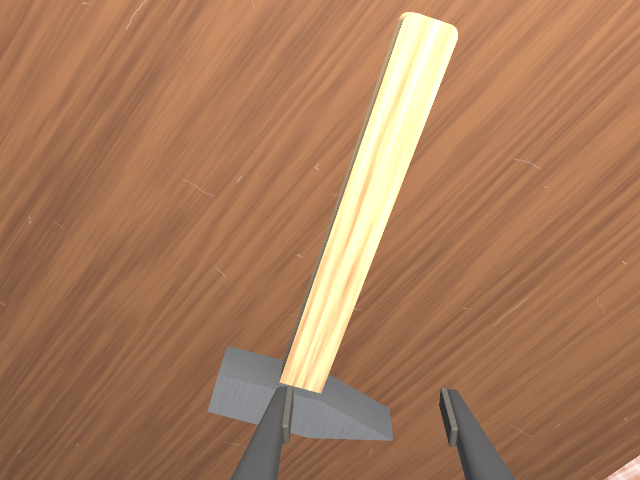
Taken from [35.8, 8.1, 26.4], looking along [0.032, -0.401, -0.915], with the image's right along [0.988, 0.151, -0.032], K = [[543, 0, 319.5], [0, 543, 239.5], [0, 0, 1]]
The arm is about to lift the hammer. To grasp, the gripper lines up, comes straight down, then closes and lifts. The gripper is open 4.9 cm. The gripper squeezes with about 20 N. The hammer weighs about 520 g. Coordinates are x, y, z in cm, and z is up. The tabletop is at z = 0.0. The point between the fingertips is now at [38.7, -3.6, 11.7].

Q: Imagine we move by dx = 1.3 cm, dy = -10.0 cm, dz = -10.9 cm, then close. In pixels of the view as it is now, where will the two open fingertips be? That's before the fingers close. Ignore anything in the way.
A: [306, 408] and [389, 409]

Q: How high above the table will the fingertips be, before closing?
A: 0.8 cm

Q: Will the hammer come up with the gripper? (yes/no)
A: no

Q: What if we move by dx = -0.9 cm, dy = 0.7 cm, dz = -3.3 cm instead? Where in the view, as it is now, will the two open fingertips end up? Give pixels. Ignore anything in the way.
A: [280, 320] and [407, 321]

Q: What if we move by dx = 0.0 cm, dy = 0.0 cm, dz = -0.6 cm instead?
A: [294, 382] and [436, 384]
